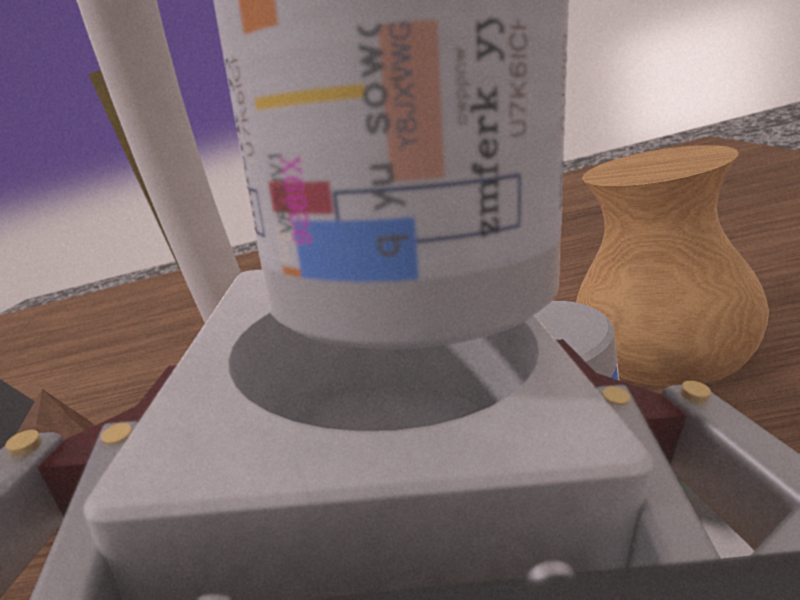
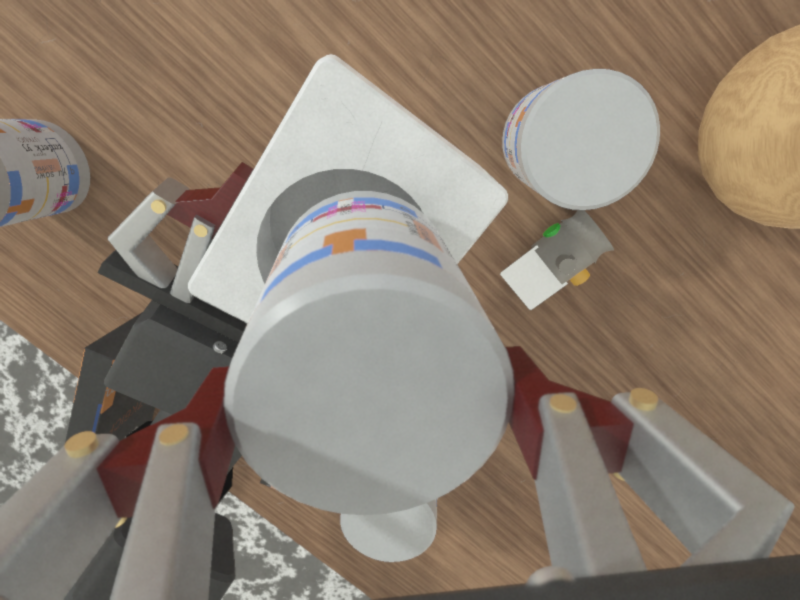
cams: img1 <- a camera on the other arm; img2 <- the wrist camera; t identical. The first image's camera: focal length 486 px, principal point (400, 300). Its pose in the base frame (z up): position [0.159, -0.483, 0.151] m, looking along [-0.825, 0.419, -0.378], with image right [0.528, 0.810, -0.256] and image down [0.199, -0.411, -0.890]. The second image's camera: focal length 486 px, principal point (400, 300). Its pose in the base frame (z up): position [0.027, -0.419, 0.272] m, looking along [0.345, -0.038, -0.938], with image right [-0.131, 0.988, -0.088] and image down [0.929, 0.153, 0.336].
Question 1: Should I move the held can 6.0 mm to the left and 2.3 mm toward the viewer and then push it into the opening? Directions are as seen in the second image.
Not yet. Tilt the held can's rear end 4° away from the viewer, pivoting on its leading end. Then make that move, and guide it straight in.
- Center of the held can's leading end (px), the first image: (412, 292)
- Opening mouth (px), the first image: (384, 337)
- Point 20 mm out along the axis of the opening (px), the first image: (379, 245)
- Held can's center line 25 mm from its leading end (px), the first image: (403, 168)
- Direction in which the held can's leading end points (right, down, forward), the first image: [0.08, 0.94, 0.33]
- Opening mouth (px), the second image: (346, 257)
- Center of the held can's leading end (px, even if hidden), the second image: (364, 273)
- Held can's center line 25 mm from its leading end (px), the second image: (366, 303)
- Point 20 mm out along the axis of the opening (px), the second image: (346, 281)
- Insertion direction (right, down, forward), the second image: [-0.09, -0.46, 0.88]
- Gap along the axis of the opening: 9.1 mm
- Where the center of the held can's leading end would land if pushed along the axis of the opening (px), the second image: (364, 263)
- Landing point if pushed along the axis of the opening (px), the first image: (413, 332)
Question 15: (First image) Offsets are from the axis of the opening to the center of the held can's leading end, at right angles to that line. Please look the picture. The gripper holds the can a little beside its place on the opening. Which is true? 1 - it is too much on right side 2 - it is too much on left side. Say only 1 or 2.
1
